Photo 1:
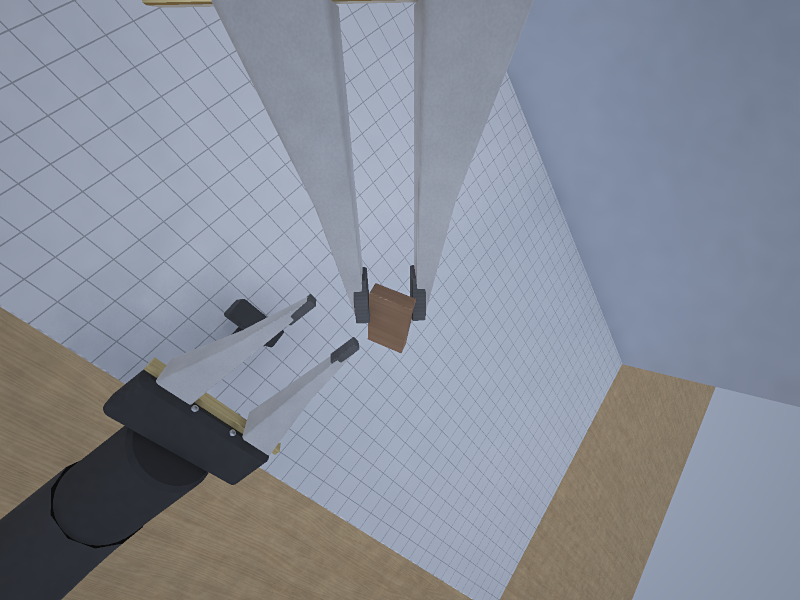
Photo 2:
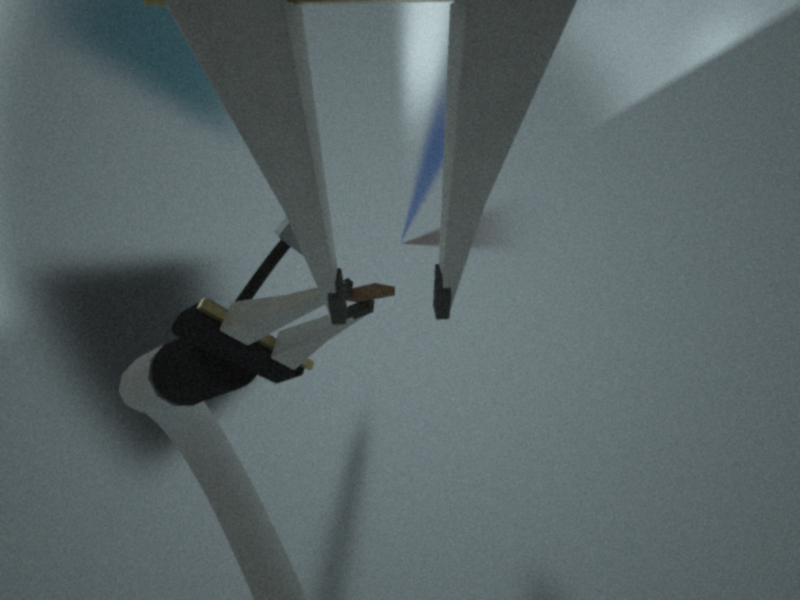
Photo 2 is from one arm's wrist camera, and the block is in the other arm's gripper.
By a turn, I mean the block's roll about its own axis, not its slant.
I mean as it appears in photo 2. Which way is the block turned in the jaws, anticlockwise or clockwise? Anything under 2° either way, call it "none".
anticlockwise
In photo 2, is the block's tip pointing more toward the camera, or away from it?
toward
